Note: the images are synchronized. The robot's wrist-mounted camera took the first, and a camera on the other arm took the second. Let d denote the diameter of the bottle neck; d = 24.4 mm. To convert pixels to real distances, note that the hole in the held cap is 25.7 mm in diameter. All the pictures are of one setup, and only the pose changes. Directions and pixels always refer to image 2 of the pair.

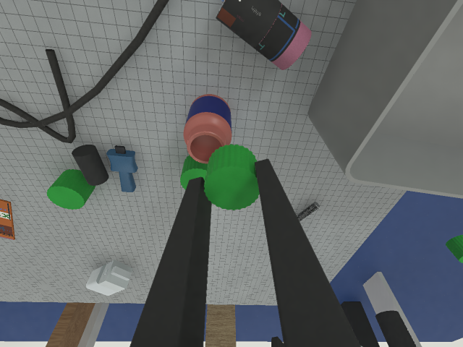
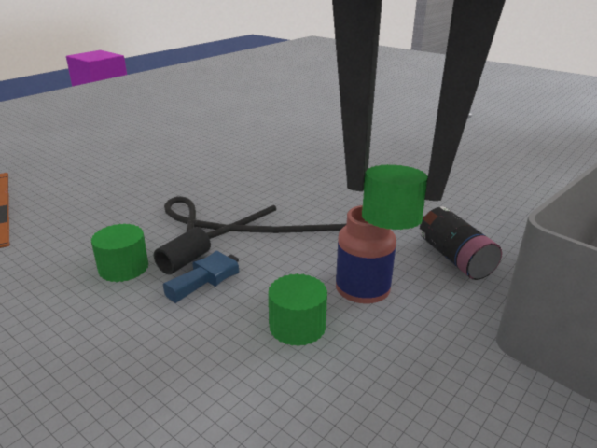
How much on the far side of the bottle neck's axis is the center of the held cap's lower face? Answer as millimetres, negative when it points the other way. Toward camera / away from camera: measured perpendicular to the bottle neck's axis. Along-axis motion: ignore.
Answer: -14

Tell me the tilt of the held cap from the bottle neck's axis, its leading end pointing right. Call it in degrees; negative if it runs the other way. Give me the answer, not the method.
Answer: 0

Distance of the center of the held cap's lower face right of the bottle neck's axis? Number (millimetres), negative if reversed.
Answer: +12

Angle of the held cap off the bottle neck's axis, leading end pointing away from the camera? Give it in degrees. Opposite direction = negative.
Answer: -5

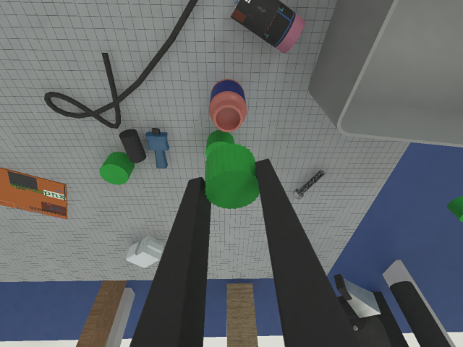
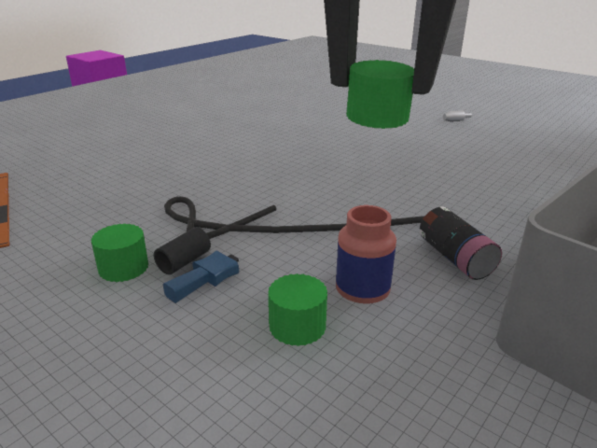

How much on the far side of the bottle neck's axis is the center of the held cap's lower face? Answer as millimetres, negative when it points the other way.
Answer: -2

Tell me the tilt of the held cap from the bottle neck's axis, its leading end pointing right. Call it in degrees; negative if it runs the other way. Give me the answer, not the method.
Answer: -2

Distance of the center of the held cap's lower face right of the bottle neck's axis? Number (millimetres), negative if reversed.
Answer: 0

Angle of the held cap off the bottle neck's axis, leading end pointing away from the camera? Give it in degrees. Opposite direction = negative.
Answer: +3

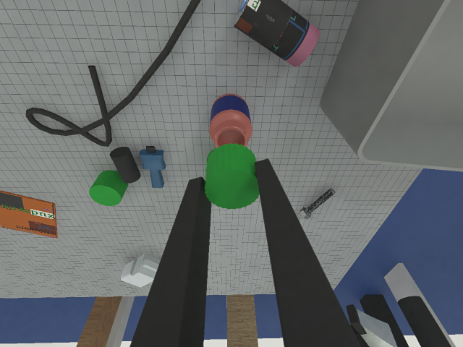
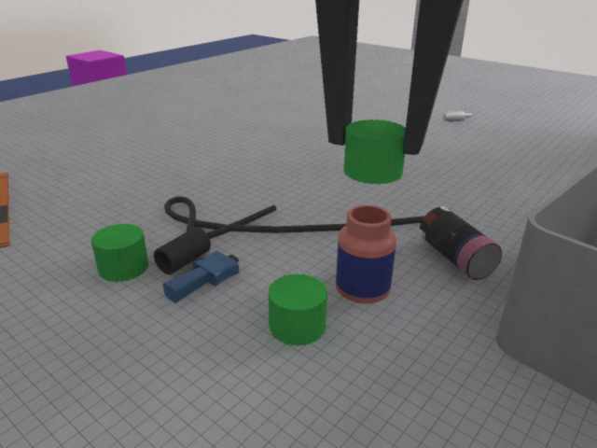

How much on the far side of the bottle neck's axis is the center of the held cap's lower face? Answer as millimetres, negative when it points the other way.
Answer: 0

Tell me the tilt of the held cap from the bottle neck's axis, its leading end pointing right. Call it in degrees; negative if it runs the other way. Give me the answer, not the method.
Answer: 0

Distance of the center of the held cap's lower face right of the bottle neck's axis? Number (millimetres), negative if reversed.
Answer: 0

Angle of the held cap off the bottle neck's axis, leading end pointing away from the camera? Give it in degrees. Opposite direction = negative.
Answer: 0
